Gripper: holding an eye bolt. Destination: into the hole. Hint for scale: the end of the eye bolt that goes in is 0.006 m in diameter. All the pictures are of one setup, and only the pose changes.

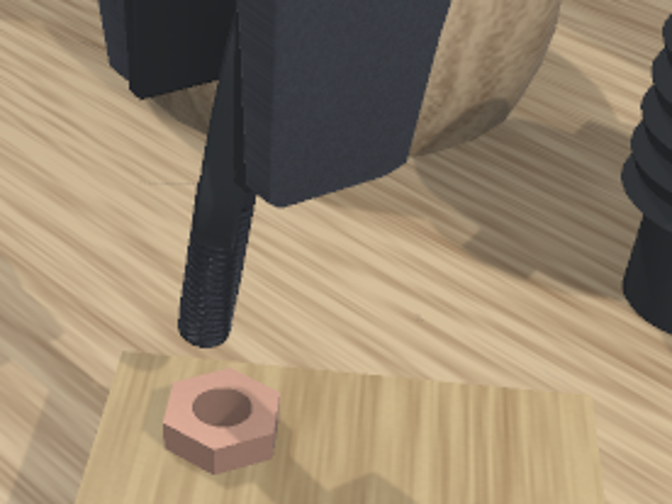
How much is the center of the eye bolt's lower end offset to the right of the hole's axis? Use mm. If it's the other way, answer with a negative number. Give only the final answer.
-2.0
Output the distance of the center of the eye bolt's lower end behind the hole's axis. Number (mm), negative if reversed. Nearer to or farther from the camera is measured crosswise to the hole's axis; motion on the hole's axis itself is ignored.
5.2
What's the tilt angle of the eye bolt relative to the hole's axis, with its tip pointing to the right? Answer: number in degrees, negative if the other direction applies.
-7
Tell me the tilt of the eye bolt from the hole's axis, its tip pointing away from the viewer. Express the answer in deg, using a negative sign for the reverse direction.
10
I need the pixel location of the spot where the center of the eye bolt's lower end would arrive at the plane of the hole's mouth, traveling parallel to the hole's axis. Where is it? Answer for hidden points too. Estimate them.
[204, 377]
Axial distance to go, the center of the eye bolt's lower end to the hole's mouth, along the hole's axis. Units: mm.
6.7 mm

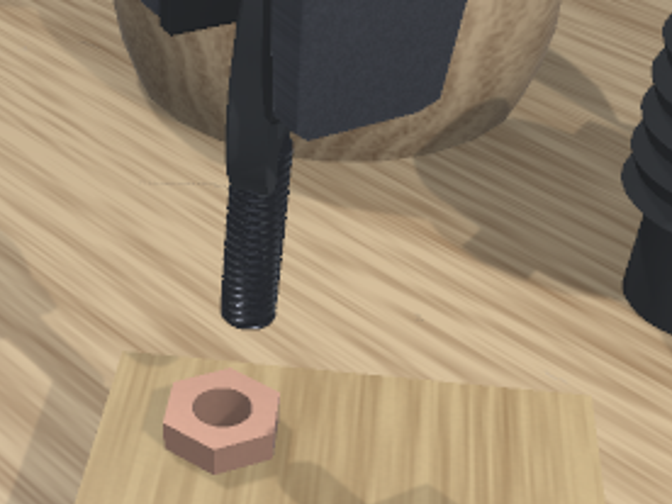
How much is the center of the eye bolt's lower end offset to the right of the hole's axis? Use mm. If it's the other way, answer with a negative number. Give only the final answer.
2.6
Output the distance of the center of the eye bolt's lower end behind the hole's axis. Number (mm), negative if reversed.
1.6
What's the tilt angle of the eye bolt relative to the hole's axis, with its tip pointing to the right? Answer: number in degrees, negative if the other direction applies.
-3
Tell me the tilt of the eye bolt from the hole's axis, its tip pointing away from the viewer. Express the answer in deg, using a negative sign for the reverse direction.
0
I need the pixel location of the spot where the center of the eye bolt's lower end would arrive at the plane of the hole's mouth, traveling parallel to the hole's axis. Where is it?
[245, 398]
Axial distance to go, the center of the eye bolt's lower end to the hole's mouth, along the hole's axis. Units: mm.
11.3 mm

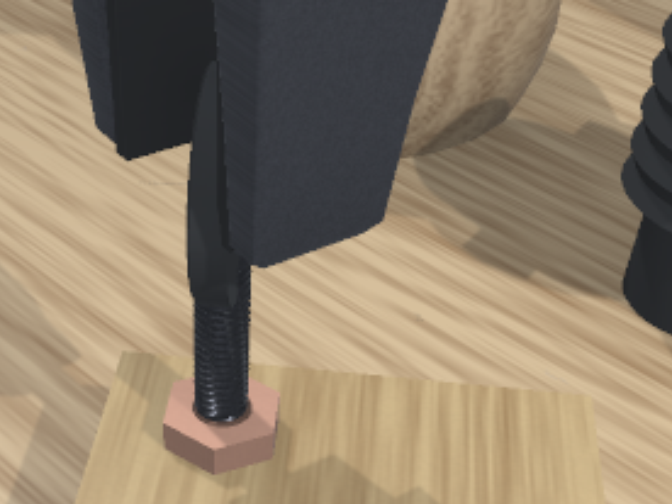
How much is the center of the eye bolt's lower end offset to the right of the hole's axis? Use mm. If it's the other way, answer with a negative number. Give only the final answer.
-0.1
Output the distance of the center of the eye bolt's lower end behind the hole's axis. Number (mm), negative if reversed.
-0.3
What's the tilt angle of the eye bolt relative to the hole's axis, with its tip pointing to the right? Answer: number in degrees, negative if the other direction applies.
0
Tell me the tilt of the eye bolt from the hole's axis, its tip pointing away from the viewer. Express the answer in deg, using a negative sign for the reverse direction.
0
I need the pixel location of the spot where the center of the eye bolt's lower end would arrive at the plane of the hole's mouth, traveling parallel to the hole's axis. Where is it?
[221, 409]
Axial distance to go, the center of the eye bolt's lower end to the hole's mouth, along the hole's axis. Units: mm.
0.4 mm

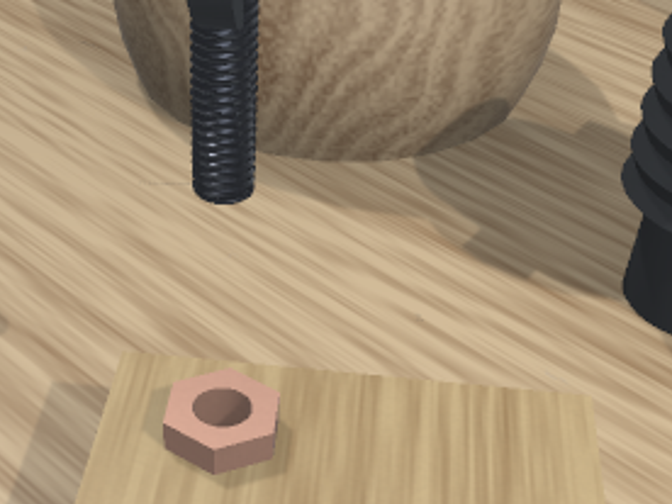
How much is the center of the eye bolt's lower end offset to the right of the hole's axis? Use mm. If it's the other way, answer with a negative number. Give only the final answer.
0.0
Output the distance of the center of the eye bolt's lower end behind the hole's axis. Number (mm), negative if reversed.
0.0
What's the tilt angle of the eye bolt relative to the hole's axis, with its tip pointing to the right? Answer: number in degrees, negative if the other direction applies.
0
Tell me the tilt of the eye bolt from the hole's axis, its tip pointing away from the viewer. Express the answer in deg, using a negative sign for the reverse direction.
0
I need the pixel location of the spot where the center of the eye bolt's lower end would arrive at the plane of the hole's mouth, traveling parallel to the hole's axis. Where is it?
[222, 407]
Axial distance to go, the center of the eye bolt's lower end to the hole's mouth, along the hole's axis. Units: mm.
26.6 mm

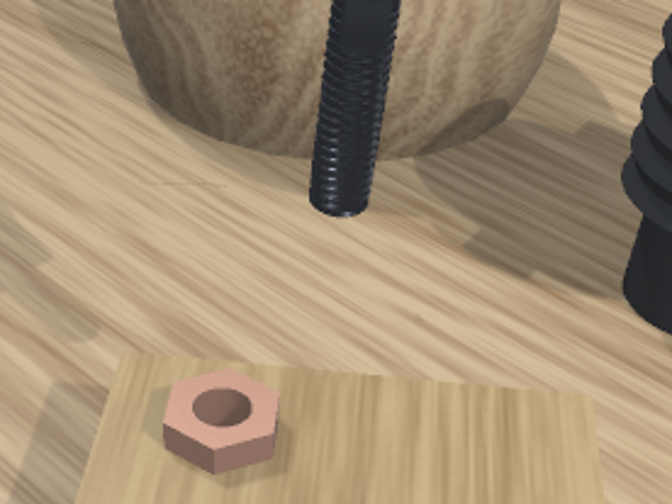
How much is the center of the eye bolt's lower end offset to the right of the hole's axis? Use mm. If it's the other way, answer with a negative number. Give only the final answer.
10.9
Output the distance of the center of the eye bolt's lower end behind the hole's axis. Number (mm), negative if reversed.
1.6
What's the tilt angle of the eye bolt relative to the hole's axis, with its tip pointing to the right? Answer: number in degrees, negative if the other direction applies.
-2
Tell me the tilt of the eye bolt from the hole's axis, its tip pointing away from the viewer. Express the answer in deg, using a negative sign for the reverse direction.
3
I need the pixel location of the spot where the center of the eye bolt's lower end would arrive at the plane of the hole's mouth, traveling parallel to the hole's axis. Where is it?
[320, 402]
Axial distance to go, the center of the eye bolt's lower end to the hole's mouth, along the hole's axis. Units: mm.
25.1 mm

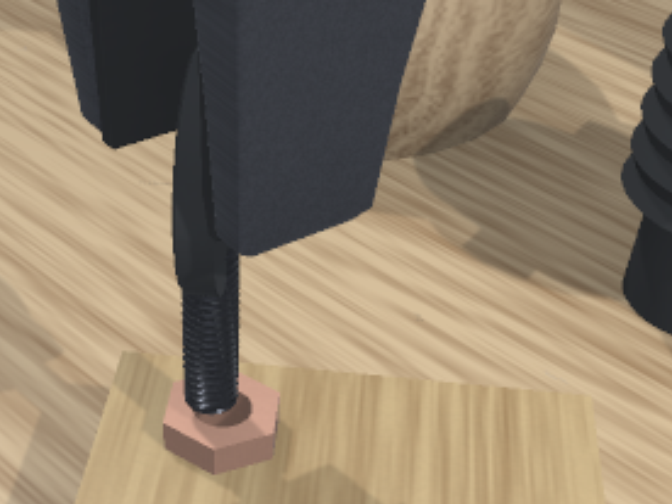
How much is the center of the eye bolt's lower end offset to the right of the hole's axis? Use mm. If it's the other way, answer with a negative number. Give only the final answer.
-1.3
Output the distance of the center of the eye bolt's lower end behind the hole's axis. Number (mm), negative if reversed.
-0.8
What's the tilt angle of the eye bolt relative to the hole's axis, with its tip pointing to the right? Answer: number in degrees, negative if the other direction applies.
0
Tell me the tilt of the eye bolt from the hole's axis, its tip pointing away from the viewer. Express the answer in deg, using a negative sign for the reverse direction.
0
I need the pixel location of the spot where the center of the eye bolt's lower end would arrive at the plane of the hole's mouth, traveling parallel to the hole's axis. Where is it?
[211, 412]
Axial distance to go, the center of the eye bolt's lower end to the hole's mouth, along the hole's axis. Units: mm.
2.0 mm

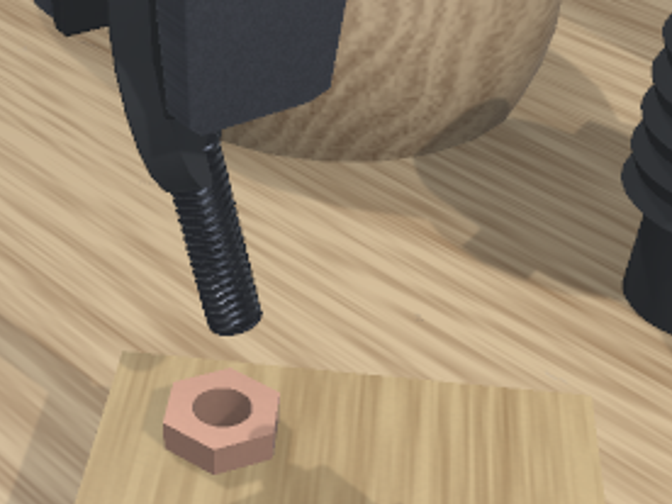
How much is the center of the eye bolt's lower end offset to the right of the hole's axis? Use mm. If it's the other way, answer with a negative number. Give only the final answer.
1.3
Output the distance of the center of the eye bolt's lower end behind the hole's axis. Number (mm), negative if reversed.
0.8
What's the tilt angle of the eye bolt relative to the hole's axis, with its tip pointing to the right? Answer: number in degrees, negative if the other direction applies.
14
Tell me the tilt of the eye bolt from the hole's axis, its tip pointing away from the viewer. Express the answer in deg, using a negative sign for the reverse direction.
-6
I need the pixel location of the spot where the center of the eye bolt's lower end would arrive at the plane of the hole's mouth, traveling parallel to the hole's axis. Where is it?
[234, 402]
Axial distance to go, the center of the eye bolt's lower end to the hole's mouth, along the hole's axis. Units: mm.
11.0 mm
